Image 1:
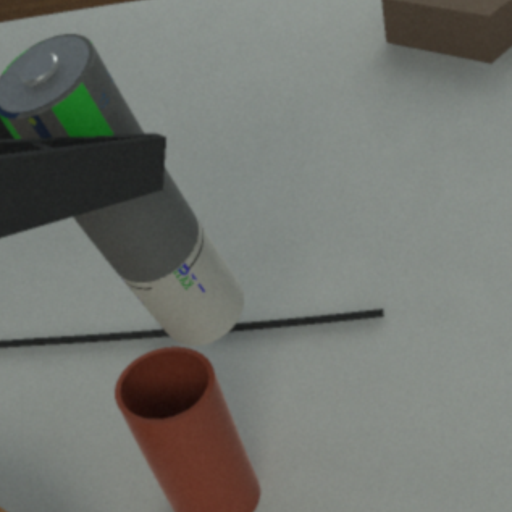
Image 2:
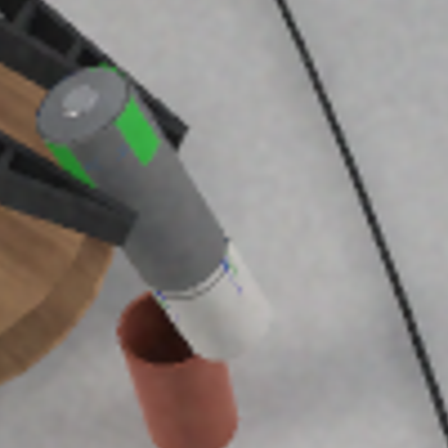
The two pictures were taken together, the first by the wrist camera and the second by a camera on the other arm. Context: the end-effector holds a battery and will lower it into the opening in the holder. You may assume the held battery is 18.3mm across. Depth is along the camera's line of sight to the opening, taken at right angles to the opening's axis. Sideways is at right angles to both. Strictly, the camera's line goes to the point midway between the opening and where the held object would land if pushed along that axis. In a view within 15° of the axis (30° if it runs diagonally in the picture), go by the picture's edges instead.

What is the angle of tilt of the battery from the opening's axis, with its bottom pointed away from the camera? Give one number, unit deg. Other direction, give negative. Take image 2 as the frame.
-8
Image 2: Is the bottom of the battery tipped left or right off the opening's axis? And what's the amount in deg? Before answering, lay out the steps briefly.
Bottom at (230, 325)
50 mm back along its center line: (121, 161)
If it were straight, that would be at (196, 166)
The difference has a component of 72.5 px left
At about 5.63 px/mm, that's 72.5 / 5.63 = 12.9 mm
Its top leans asin(12.9 / 50) = 15° that way, so its bottom points right
Final answer: 15 degrees right
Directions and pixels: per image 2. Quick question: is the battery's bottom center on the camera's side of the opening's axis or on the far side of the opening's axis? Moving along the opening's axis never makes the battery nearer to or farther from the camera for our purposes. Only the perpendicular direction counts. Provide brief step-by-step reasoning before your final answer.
Image 2: bottom at (230, 325), opening at (167, 327)
Image 1: bottom at (203, 307), opening at (164, 383)
Let g be the gap along the axis, d the offset away from image 2's camera, and s the offset to the right in image 2
s ≈ 12.8 mm
In image 2 it looks -2.7 mm out along the axis: 0.58 g + 0.82 d - 0.03 s = -2.7
In image 1 it looks 13.6 mm across the axis (right is positive): -0.9 d + 0.45 s = 13.6
Solving: g = 8.3 mm, d = -8.7 mm
Final answer: Camera's side
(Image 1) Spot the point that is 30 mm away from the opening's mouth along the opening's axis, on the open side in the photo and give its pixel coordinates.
(117, 268)
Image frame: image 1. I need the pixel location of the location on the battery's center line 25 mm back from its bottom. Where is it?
(149, 234)
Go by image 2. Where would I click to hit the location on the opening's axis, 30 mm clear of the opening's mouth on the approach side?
(143, 241)
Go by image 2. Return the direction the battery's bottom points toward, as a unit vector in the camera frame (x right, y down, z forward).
[0.31, 0.50, 0.81]
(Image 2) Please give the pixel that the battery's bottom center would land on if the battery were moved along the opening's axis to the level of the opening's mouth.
(235, 347)
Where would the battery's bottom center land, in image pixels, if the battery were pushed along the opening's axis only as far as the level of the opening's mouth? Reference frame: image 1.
(213, 337)
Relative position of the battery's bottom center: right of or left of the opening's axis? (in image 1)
Right
